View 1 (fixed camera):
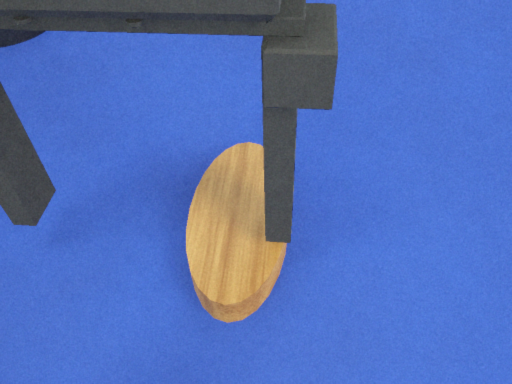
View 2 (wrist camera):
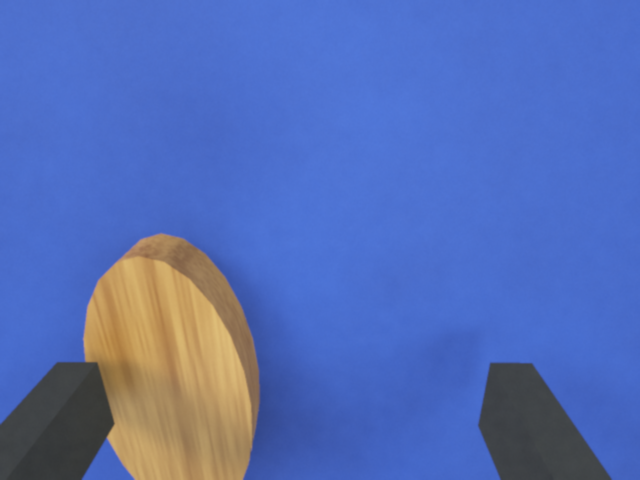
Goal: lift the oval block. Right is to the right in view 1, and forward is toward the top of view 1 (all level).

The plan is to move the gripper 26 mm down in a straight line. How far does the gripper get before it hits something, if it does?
About 6 mm
